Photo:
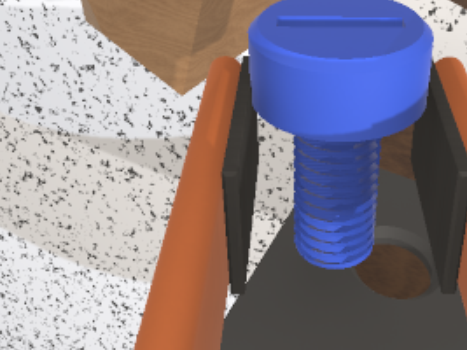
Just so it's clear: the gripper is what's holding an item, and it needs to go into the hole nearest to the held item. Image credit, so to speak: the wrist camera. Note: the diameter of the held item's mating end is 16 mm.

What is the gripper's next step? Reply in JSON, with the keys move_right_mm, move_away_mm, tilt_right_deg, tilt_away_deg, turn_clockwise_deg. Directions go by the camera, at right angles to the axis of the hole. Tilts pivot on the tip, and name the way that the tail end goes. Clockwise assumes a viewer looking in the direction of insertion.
{"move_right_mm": 12.9, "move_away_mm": 8.9, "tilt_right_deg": 9, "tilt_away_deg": -1, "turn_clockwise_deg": 0}
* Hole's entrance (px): (395, 260)
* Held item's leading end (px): (334, 242)
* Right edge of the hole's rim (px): (434, 272)
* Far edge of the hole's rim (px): (400, 234)
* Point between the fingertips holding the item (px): (336, 109)
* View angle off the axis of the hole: 46°
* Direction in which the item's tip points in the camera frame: [-0.01, 0.87, 0.49]
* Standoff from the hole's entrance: 8.6 mm
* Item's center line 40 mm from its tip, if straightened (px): (374, 71)
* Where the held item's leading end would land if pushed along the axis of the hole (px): (327, 272)
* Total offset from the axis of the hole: 15.7 mm
